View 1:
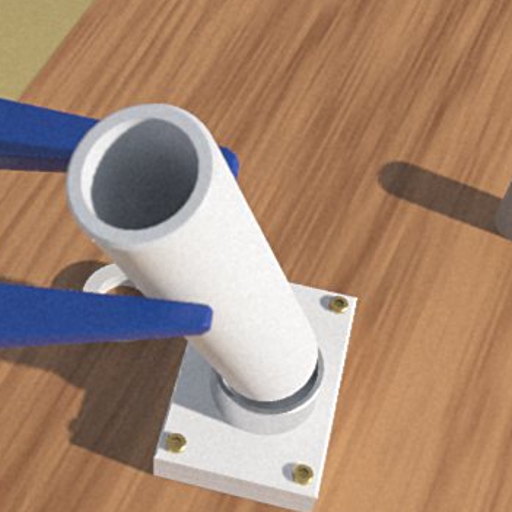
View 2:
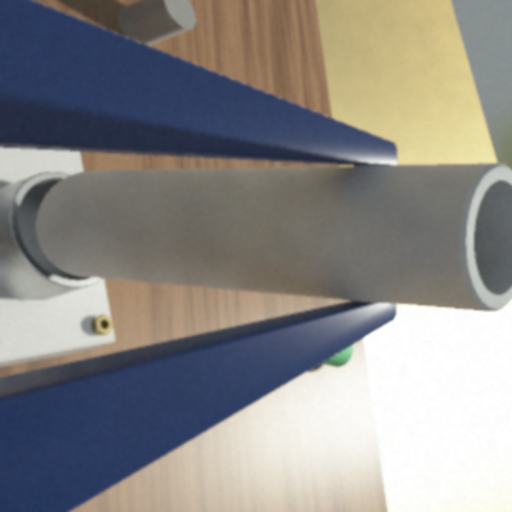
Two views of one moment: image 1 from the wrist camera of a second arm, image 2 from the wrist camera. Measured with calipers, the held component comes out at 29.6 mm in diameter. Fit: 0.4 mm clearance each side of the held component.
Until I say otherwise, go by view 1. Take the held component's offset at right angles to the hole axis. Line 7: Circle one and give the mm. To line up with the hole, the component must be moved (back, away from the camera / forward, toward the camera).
Back, away from the camera, 1 mm

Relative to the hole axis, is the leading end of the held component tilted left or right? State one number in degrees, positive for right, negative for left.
+13

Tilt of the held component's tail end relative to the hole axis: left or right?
left

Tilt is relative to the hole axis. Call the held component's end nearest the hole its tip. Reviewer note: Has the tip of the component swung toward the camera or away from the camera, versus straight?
The tip has swung 17° away from the camera.

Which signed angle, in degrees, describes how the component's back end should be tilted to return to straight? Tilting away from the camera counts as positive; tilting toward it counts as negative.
+17°
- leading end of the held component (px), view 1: [267, 352]
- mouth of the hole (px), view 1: [268, 364]
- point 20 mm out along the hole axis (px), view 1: [275, 331]
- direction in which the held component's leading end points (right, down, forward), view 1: [0.25, 0.30, 0.92]
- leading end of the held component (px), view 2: [94, 223]
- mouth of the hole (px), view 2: [70, 228]
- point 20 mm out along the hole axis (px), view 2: [128, 208]
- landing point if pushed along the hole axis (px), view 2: [68, 232]
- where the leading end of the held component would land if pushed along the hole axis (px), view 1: [264, 366]
